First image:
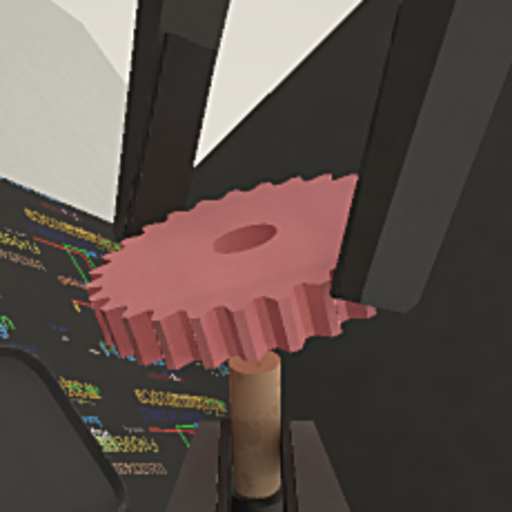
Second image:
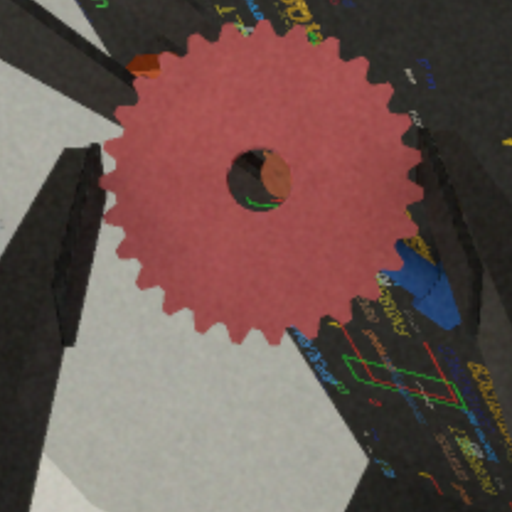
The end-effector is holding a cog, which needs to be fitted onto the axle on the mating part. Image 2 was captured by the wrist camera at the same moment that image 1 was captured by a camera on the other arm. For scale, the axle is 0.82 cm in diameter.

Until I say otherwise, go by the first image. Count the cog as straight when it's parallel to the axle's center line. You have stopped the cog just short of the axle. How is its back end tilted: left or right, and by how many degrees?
Left, 13°
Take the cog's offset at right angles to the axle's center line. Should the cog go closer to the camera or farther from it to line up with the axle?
Farther
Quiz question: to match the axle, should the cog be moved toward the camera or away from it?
Away from it
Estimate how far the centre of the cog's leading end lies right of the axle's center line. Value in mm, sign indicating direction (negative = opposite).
+0.5
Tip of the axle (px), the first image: [254, 360]
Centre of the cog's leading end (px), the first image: [256, 283]
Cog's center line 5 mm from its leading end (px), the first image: [248, 252]
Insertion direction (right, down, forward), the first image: [0.05, 0.85, 0.52]
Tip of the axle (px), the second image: [285, 174]
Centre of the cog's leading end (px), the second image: [259, 180]
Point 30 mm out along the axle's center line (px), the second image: [258, 203]
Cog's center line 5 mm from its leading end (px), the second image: [259, 179]
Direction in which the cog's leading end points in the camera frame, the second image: [0.07, 0.16, 0.98]
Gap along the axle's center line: 14.4 mm
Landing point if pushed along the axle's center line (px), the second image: [272, 168]
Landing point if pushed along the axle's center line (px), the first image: [257, 368]
